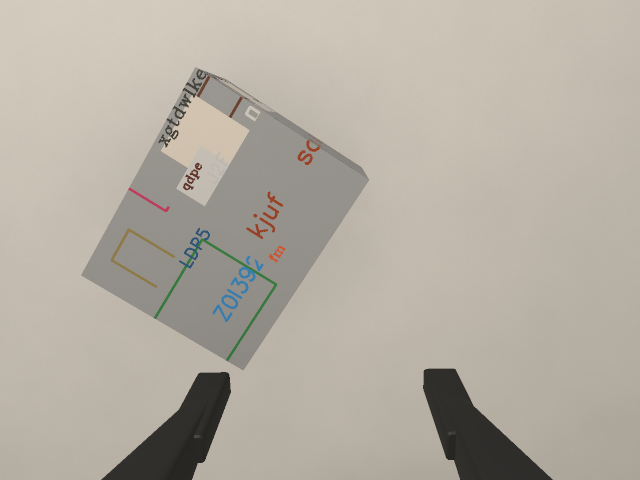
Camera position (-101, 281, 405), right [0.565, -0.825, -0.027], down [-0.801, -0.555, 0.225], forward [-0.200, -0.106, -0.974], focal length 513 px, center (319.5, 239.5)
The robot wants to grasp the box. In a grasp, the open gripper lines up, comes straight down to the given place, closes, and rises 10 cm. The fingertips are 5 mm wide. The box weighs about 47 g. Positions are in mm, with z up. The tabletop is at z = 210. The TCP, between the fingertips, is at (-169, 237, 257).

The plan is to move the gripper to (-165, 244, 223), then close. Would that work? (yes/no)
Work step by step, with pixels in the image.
Open fingertips: (236, 322) and (397, 319)
Their height above the table: 13 mm
Way in: a finger hits the box at (217, 347).
Answer: no

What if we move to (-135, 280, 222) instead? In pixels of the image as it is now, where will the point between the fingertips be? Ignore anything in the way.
(283, 201)

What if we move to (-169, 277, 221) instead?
(241, 279)

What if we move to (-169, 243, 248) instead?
(311, 359)

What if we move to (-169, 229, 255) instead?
(347, 392)

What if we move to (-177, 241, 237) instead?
(304, 365)

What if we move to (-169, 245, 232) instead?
(308, 335)

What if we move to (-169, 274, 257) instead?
(229, 319)
